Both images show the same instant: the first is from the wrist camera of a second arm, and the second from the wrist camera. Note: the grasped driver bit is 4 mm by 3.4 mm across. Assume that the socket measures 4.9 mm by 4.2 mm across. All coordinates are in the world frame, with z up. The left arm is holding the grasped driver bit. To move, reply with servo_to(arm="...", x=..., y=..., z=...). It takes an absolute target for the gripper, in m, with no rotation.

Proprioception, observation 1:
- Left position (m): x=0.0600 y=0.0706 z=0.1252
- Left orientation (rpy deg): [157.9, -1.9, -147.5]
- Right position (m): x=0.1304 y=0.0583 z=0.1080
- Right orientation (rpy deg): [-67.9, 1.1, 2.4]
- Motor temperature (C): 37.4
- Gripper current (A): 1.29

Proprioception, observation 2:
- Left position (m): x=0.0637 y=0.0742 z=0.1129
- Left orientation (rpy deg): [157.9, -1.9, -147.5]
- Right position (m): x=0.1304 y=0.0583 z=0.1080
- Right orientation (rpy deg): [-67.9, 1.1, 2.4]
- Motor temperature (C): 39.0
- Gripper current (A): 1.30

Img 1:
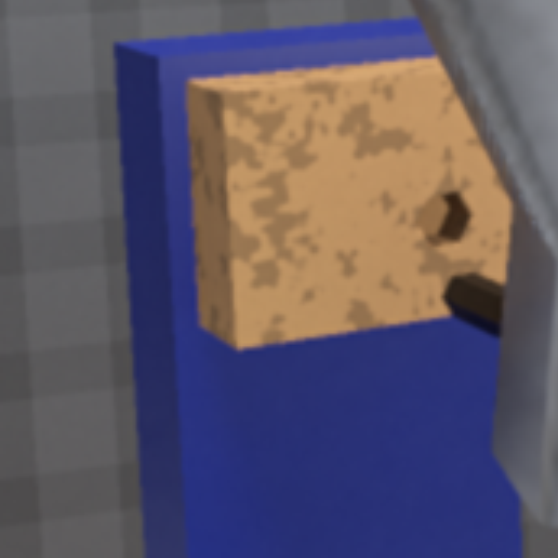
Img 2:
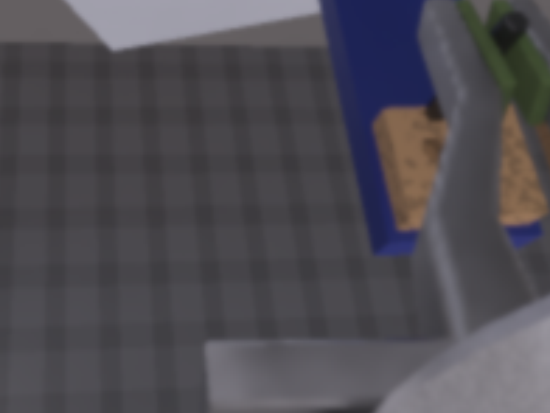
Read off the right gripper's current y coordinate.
0.0583
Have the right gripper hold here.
servo_to(arm="right", x=0.1304, y=0.0583, z=0.1080)
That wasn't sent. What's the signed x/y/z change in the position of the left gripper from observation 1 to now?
x=0.0037 y=0.0036 z=-0.0123
